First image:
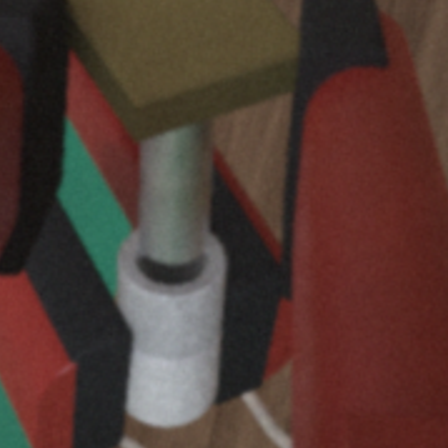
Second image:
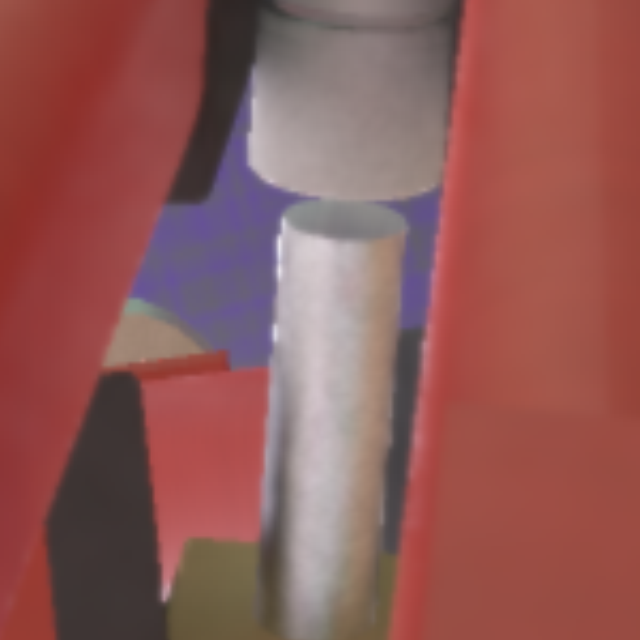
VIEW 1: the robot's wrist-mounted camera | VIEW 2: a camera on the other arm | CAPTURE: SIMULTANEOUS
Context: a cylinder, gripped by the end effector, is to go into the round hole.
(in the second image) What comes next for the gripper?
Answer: It's lined up and straight, so push it straight in.
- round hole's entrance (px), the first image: (172, 257)
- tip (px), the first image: (173, 238)
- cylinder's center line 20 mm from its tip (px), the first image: (178, 106)
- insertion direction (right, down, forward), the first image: [-0.07, 0.79, 0.61]
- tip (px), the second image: (344, 219)
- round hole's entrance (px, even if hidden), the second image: (348, 170)
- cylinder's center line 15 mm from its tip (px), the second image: (327, 446)
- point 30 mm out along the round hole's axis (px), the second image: (315, 621)
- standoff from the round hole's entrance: 3.2 mm
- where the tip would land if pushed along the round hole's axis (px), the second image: (348, 170)
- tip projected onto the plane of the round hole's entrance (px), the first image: (172, 257)
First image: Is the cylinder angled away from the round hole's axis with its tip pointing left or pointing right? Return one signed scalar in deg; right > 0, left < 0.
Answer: 0
